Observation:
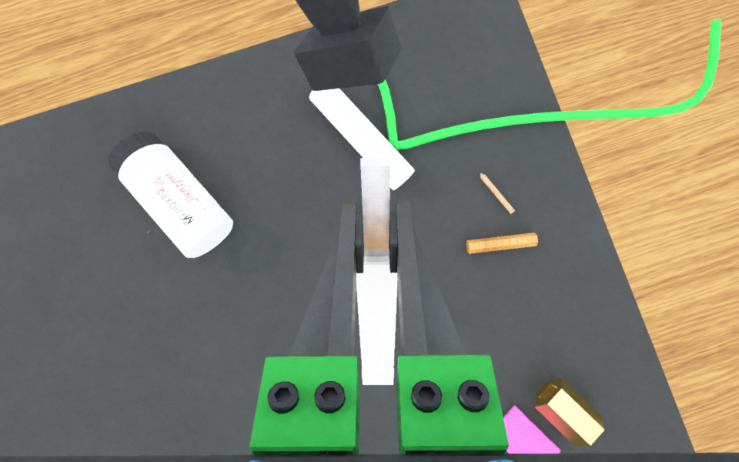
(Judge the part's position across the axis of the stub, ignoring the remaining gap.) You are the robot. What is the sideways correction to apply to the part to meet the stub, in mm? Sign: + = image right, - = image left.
+3.2 mm
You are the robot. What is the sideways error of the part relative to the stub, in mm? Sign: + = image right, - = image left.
-3.2 mm
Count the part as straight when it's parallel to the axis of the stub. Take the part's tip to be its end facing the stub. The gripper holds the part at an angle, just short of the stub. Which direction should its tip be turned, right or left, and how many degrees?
Left, 19.0 degrees
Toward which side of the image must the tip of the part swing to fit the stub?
Left
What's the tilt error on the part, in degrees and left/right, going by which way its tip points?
19.0° right
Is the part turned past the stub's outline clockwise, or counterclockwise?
clockwise
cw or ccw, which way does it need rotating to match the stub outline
ccw
